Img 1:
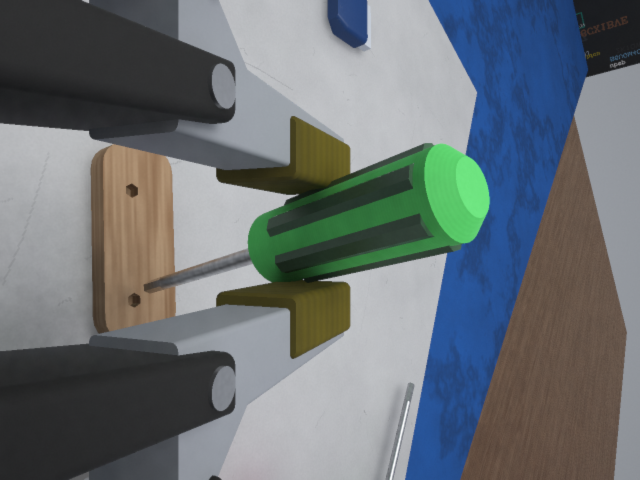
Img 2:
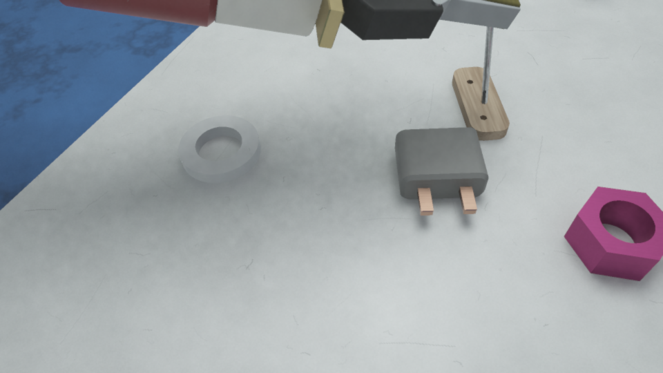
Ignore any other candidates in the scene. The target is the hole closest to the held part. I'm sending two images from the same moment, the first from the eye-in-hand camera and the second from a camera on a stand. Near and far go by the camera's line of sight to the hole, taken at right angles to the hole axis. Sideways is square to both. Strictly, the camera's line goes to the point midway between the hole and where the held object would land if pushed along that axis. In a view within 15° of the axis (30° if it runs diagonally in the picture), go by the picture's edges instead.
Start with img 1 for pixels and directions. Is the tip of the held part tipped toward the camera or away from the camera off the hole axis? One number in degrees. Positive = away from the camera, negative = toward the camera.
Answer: 6.2
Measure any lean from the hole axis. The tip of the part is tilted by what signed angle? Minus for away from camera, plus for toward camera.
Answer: -6.2°
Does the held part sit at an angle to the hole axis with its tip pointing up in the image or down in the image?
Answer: down
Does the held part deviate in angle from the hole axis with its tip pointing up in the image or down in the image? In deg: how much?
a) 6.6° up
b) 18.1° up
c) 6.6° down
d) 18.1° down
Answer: c
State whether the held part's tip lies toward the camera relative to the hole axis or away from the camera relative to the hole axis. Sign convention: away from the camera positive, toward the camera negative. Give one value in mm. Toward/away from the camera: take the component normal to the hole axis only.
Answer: -0.5
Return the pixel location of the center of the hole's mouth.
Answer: (134, 300)
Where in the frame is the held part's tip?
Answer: (148, 287)
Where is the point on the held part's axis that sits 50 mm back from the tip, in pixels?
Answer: (252, 255)
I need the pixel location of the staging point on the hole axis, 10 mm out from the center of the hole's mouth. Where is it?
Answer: (152, 299)
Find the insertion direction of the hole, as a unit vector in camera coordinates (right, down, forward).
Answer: [-0.77, 0.09, 0.64]
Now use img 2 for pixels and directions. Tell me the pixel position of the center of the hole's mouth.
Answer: (483, 117)
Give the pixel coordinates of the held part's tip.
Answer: (484, 102)
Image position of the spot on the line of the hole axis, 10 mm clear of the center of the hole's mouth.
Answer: (486, 105)
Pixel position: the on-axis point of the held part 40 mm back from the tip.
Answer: (488, 42)
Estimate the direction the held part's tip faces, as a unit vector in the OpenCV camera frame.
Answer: [0.15, 0.69, 0.70]
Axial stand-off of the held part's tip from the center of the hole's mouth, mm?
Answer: 8.7 mm
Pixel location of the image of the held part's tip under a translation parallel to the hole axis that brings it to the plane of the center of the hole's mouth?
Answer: (481, 113)
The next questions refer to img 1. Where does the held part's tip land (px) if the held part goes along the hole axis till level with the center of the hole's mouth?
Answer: (132, 288)
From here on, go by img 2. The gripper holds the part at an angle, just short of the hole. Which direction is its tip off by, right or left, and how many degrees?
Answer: Right, 8.2 degrees
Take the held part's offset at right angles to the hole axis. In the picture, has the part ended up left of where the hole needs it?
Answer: Yes
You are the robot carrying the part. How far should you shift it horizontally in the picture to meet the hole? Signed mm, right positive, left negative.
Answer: +1.9 mm
